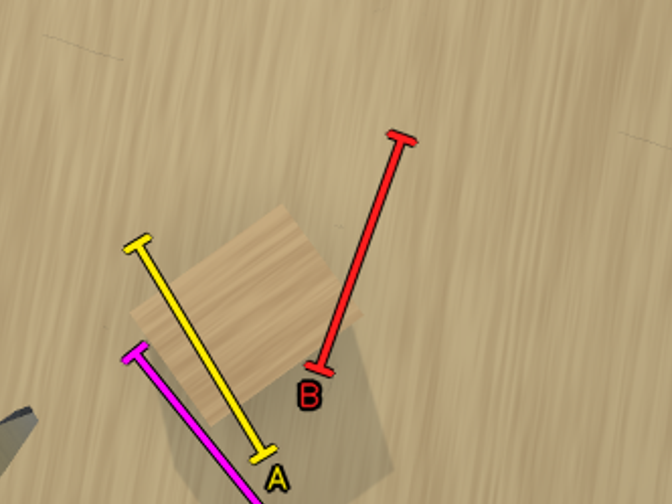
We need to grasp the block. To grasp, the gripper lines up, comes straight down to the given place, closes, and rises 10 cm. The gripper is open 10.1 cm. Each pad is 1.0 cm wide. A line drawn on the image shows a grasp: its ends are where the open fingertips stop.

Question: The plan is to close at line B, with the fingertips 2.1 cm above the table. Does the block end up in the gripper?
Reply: No
